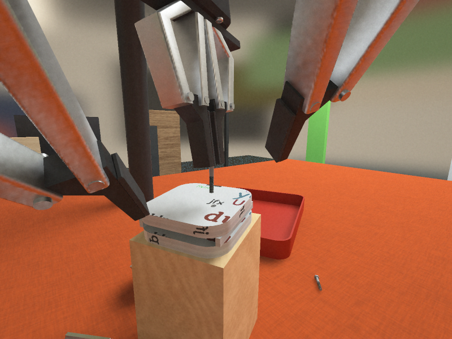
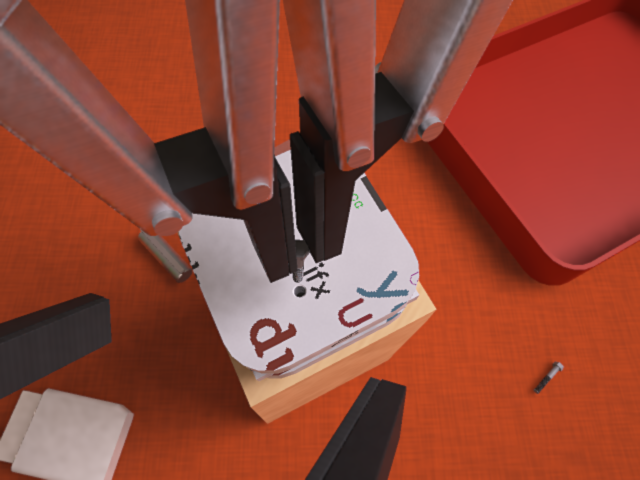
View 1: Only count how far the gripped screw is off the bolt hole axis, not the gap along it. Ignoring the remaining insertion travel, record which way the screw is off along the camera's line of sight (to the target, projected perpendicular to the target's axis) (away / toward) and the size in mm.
Away, 1 mm
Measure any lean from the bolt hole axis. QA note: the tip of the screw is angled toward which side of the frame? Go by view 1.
Left
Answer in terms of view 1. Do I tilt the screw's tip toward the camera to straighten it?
No.
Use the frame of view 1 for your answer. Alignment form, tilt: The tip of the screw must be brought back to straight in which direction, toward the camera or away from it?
The tip must be brought back 5° away from the camera.
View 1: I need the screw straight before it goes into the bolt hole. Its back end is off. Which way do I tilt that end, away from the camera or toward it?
Toward the camera.
